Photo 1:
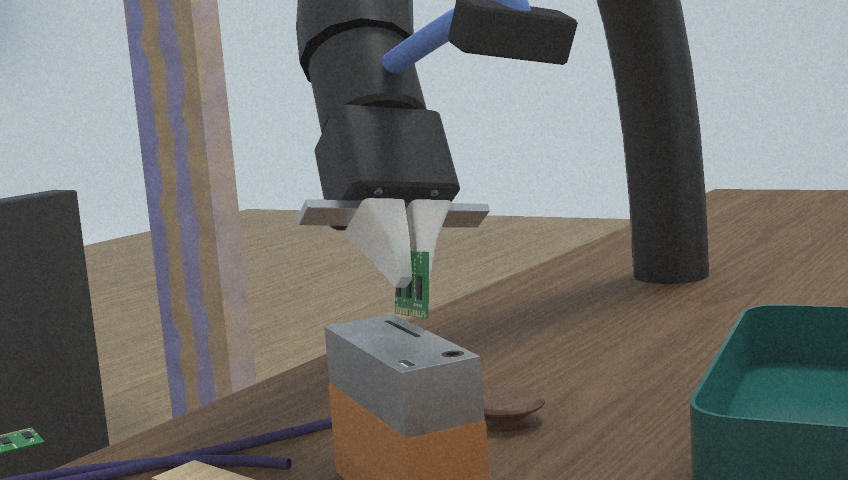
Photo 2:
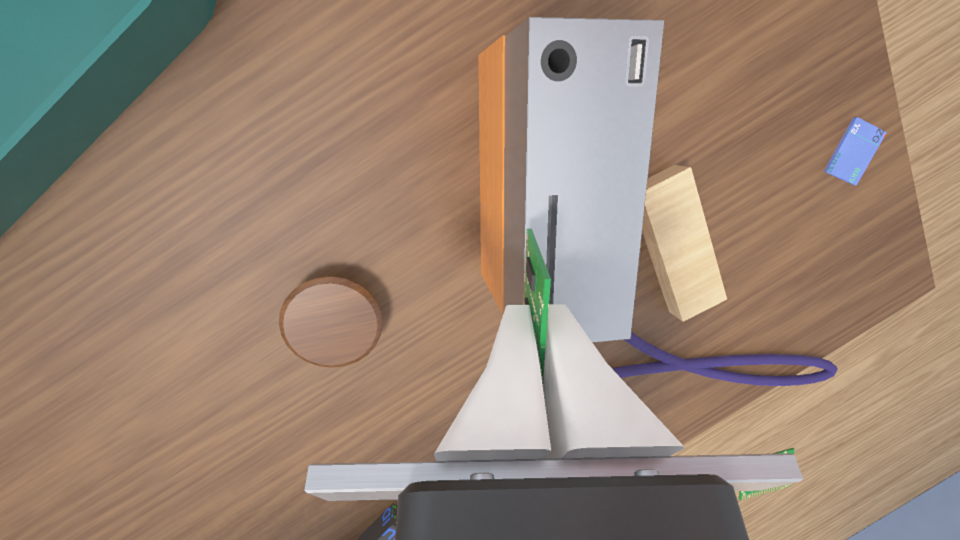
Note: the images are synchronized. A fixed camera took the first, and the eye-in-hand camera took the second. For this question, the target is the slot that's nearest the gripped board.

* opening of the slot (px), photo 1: (402, 328)
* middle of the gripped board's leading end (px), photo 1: (411, 316)
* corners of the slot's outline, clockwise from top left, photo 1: (383, 321), (389, 320), (421, 336), (416, 337)
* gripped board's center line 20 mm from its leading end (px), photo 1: (411, 280)
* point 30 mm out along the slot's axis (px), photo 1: (397, 274)
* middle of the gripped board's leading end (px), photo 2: (526, 287)
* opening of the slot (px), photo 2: (550, 258)
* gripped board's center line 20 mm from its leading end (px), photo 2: (534, 318)
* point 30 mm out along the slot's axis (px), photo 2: (584, 290)
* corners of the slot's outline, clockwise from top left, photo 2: (548, 195), (558, 194), (552, 316), (544, 317)
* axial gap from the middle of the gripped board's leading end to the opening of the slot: 3.7 mm
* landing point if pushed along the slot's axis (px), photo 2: (523, 283)
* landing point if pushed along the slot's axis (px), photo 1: (411, 322)

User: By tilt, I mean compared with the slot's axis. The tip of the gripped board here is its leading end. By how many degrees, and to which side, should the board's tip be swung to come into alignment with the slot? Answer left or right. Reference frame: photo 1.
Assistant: 5 degrees, right

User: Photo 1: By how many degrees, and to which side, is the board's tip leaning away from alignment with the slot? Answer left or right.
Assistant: 5 degrees, left

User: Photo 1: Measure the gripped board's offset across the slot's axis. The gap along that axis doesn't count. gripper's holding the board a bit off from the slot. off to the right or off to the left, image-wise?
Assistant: to the right

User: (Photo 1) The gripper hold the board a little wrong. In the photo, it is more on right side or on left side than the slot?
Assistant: Right side

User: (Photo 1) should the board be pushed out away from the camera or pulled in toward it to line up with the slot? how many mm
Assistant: pulled in toward the camera, 11.2 mm

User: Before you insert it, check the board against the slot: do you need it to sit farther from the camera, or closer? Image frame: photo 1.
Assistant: Closer

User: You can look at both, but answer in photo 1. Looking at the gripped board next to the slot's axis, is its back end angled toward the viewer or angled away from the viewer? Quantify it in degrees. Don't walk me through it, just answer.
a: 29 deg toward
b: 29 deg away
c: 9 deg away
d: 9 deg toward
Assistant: c

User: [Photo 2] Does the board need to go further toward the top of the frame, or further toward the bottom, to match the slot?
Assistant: Further toward the top

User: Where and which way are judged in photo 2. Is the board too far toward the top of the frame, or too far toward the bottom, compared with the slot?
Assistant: Too far toward the bottom
